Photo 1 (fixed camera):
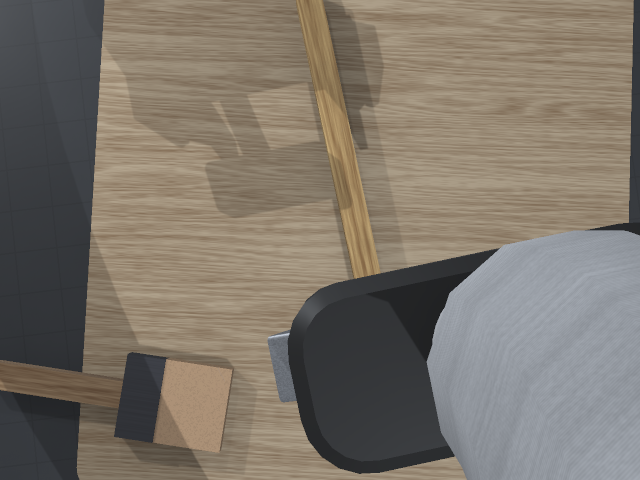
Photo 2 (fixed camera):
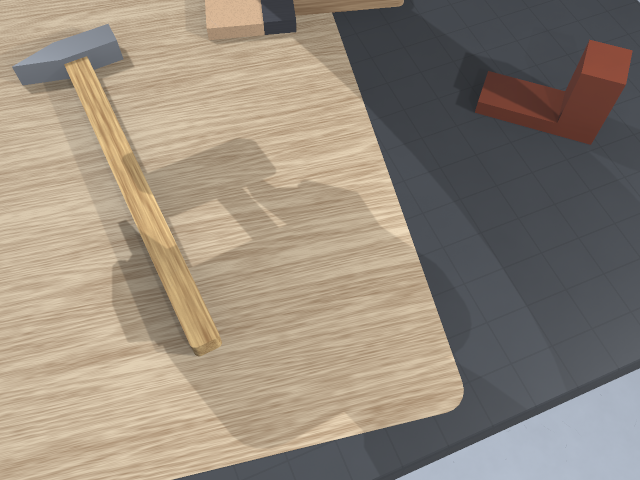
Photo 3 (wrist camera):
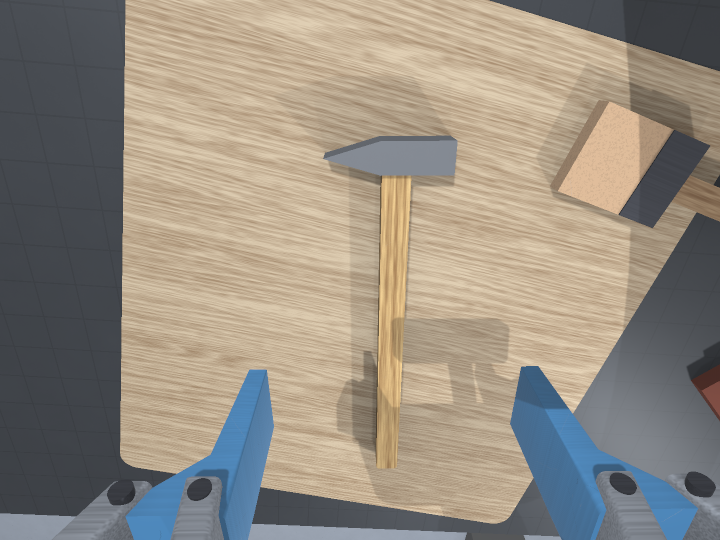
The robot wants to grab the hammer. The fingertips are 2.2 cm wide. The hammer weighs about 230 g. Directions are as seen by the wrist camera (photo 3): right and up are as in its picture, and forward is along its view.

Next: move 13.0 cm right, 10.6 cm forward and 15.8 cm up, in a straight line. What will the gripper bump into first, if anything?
Nothing

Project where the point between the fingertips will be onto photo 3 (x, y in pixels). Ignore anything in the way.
[619, 46]

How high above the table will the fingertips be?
1.5 cm
